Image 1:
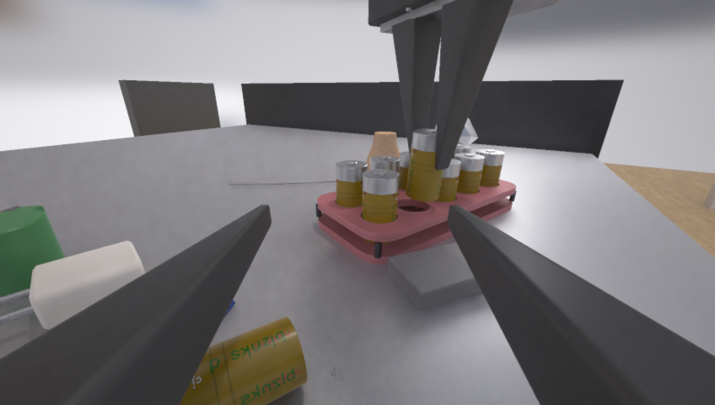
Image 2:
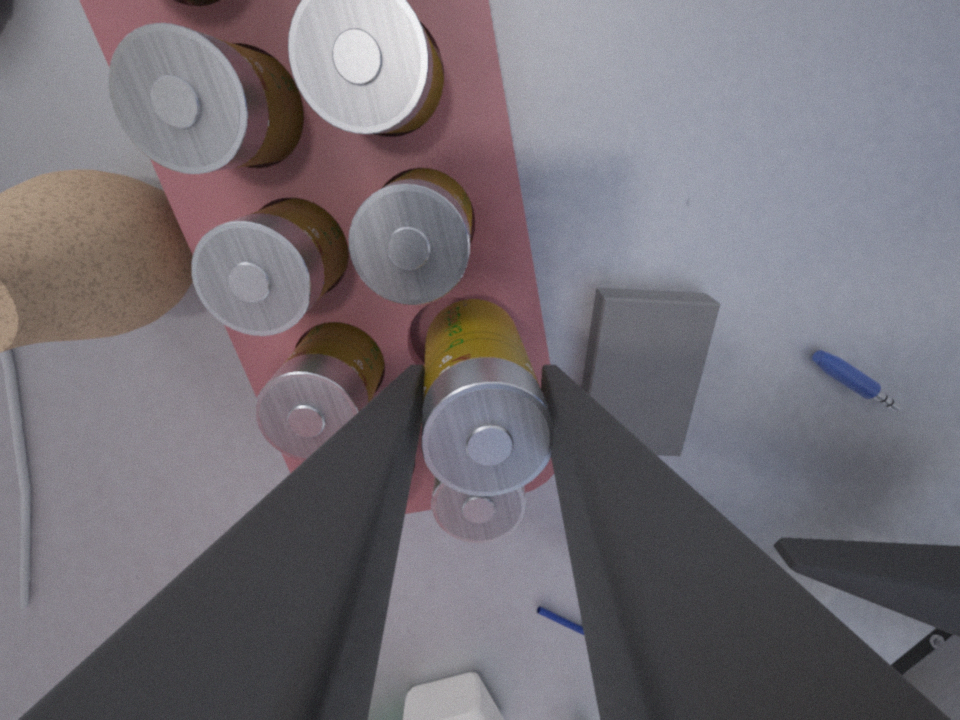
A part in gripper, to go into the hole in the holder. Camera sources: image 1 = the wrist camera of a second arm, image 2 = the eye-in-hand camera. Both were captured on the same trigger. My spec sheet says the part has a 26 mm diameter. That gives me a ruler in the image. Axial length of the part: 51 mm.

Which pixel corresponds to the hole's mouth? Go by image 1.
[412, 205]
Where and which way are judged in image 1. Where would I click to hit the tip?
[421, 195]
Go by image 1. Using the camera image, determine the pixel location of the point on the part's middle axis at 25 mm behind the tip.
[426, 165]
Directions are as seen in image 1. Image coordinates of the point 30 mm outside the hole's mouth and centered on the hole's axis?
[415, 169]
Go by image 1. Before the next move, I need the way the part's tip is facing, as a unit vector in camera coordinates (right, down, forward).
[-0.04, 0.90, 0.43]
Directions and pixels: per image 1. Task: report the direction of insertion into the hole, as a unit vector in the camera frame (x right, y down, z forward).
[-0.01, 0.93, 0.37]
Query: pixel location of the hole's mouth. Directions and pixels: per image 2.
[453, 342]
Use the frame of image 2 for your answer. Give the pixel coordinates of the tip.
[472, 342]
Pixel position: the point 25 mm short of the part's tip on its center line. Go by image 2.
[479, 383]
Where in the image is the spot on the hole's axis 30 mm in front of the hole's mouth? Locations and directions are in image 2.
[448, 388]
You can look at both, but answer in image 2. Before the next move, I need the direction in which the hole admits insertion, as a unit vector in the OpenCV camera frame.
[0.00, -0.41, 0.91]
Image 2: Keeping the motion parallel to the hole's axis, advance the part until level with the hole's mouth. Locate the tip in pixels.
[472, 330]
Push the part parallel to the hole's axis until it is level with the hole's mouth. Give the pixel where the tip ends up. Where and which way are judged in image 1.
[420, 206]
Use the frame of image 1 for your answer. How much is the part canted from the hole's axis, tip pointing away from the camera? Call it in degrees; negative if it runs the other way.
+3
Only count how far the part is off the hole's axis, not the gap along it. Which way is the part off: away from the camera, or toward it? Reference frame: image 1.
toward
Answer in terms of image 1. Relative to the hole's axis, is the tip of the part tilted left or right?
Left
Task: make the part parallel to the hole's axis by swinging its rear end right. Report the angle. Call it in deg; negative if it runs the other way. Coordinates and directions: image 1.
-3
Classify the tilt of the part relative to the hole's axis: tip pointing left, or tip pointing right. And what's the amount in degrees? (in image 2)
4° left
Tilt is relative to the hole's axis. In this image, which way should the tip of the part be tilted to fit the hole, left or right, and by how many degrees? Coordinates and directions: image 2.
Right, 4 degrees
